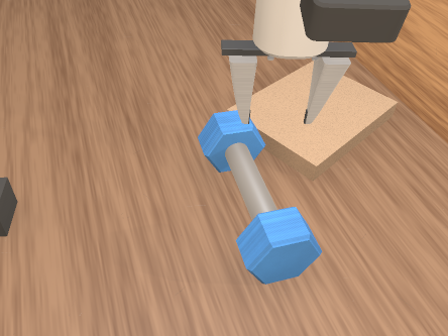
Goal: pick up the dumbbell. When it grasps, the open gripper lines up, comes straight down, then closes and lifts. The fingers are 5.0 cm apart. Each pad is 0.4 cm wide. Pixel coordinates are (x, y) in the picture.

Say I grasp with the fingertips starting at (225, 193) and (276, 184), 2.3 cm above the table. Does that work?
Yes
